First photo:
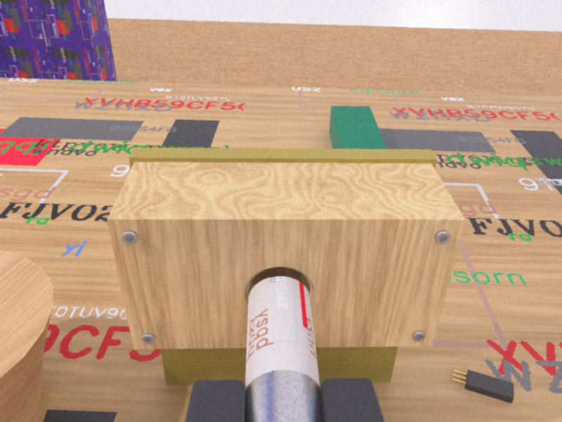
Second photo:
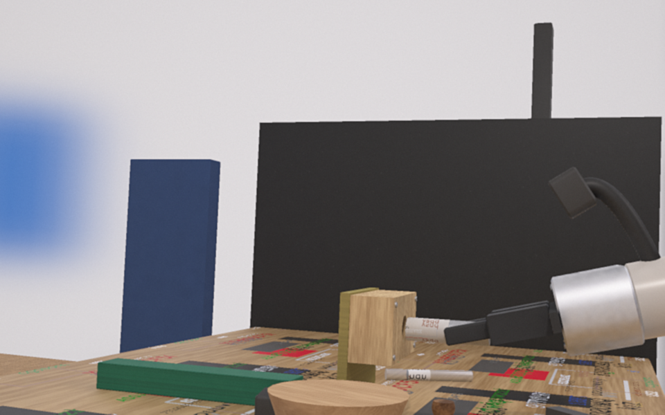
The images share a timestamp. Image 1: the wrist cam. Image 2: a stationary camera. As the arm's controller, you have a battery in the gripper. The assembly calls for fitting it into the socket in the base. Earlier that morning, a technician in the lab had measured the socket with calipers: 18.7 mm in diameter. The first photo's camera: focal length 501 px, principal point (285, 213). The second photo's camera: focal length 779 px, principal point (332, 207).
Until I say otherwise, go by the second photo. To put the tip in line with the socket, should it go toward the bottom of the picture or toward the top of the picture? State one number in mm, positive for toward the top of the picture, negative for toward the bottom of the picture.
0
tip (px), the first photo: (279, 299)
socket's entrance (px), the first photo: (279, 293)
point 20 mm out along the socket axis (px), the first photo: (281, 344)
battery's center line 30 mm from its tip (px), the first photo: (282, 382)
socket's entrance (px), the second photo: (404, 328)
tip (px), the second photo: (407, 328)
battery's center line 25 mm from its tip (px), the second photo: (438, 331)
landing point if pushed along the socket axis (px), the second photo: (404, 328)
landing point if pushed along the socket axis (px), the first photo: (278, 293)
